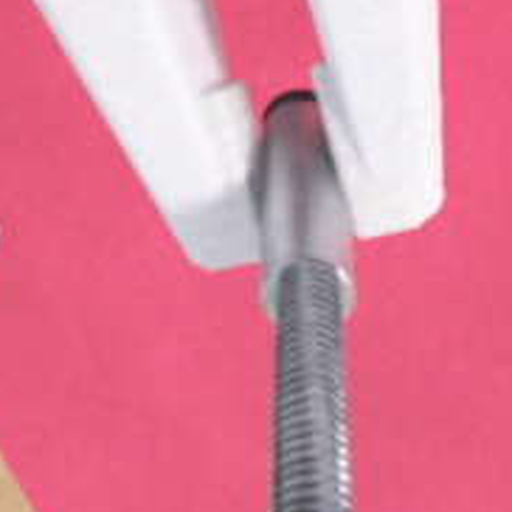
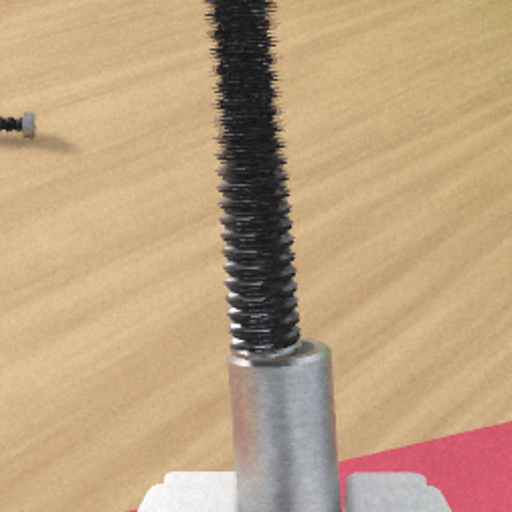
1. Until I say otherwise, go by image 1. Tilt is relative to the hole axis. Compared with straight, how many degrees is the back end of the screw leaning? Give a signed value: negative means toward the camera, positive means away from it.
-4°
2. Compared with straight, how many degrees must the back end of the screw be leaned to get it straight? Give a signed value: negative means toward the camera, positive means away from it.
+4°
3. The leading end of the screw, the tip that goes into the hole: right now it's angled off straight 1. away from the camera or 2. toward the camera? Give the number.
1
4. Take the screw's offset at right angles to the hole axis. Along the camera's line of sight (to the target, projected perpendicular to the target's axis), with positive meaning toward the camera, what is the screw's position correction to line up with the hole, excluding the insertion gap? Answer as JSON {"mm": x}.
{"mm": -3.1}
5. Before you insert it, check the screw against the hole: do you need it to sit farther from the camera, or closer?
Farther
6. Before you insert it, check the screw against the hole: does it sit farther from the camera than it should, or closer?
Closer
